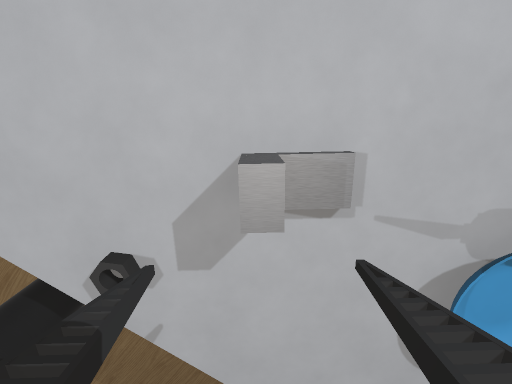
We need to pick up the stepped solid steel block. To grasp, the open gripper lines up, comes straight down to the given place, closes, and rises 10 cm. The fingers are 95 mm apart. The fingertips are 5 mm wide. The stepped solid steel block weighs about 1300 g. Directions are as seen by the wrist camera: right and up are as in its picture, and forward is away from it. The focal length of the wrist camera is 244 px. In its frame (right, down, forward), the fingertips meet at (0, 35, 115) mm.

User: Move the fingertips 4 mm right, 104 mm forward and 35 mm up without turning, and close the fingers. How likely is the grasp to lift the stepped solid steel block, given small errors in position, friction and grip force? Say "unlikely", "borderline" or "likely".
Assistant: likely

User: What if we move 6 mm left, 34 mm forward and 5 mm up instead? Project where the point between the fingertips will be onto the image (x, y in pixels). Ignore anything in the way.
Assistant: (246, 241)

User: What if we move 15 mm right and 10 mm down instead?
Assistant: (286, 287)
